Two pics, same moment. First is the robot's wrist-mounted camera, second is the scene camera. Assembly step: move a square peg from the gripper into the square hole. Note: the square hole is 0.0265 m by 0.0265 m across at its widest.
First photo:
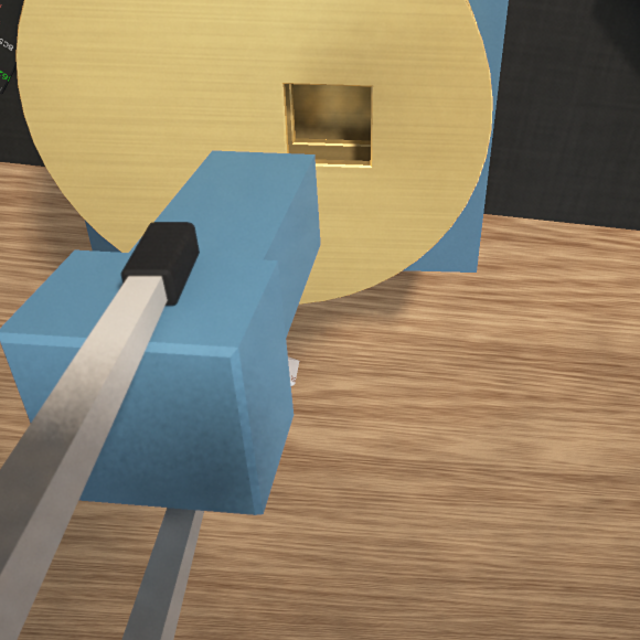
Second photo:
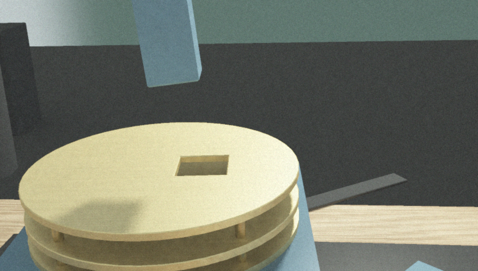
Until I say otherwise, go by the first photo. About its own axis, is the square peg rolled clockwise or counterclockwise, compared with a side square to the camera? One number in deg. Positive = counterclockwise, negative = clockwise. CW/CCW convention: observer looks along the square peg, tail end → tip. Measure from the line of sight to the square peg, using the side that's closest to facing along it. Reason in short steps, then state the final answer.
Across its tip, its midline runs from (223, 195) to (315, 199)
Square to the camera, that would run from (226, 174) to (310, 219)
So it's rolled about 30° counterclockwise
Answer: 30
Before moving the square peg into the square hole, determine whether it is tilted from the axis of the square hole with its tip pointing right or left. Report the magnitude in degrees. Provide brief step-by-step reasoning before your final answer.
Tip at (269, 197)
50 mm back along its center line: (200, 320)
If it were straight, that would be at (226, 328)
The difference has a component of 27.1 px left
At about 5.45 px/mm, that's 27.1 / 5.45 = 5.0 mm
Its tail end leans asin(5.0 / 50) = 6° that way, so its tip points right
Answer: 6° right
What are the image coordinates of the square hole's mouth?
(328, 126)
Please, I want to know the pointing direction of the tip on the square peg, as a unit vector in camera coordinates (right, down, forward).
[0.09, -0.50, 0.86]
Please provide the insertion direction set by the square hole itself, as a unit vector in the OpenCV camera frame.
[0.00, -0.53, 0.85]
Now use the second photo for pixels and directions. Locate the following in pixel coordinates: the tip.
(176, 79)
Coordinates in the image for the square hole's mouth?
(202, 165)
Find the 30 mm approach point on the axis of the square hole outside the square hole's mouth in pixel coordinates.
(198, 110)
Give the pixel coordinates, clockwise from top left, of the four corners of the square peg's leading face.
(156, 77), (200, 71), (197, 81), (149, 87)
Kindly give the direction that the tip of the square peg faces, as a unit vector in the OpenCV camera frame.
[0.13, 0.94, 0.31]
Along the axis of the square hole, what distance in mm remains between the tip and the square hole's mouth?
46.4 mm
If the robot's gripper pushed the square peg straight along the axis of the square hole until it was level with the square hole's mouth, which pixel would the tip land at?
(182, 164)
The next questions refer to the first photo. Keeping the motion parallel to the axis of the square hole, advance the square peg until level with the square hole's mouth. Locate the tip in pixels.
(293, 122)
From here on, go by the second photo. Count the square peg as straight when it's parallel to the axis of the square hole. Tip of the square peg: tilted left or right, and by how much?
Right by 5°
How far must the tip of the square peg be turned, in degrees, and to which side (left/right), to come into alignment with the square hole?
5 degrees, left
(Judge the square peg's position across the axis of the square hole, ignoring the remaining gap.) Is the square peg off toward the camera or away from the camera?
away from the camera
